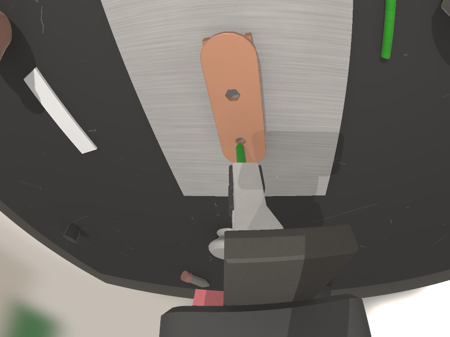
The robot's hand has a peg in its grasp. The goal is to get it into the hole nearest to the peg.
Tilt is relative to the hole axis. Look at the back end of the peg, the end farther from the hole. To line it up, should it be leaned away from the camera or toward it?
Away
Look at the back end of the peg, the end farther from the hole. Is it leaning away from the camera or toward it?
Toward it
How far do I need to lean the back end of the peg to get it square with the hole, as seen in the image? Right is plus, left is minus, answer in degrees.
-8°
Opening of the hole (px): x=240, y=141
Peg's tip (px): x=239, y=144
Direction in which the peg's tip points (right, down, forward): [-0.02, -0.68, 0.74]
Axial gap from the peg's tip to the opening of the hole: 2.0 mm
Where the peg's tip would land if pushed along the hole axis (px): x=239, y=142
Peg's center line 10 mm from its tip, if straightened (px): x=238, y=156
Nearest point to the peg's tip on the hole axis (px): x=240, y=144
